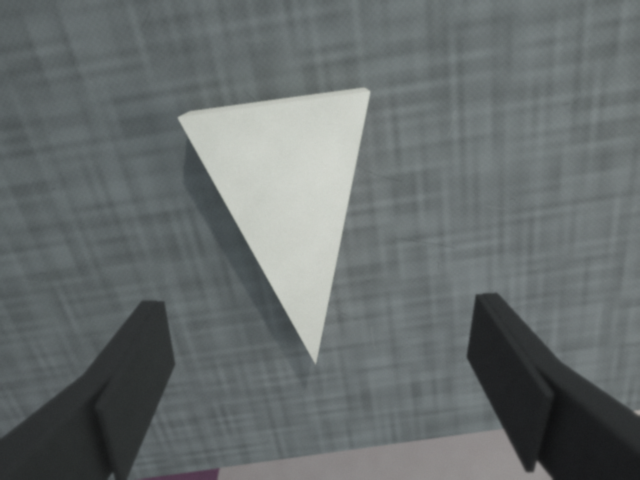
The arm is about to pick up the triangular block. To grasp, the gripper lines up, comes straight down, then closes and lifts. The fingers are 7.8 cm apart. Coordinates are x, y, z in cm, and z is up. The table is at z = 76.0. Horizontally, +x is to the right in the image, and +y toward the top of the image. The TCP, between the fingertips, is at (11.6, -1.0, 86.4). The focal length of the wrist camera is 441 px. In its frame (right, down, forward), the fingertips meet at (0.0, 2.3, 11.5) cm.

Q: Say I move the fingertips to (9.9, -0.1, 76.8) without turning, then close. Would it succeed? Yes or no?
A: Yes
